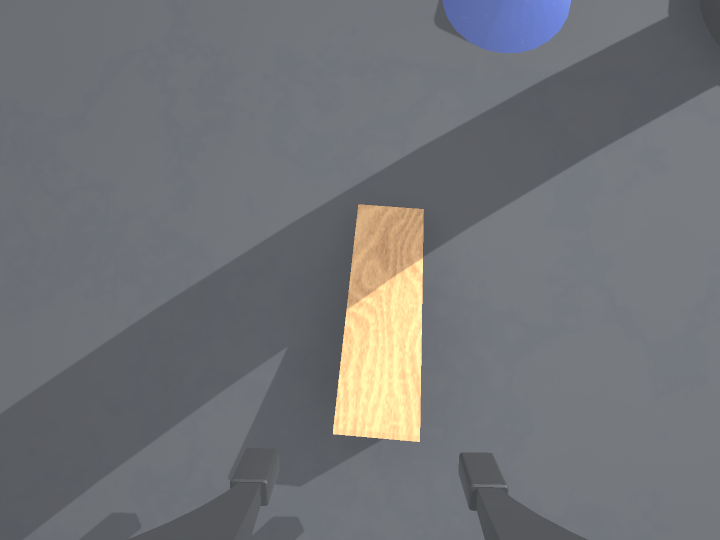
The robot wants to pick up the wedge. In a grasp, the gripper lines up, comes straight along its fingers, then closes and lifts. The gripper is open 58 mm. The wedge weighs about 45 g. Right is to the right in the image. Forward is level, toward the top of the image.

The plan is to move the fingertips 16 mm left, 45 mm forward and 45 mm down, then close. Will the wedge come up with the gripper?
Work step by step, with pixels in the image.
Open fingertips: [264, 327] and [398, 329]
Their height above the table: 17 mm
Way in: a finger hits the wedge at [403, 350].
Answer: No
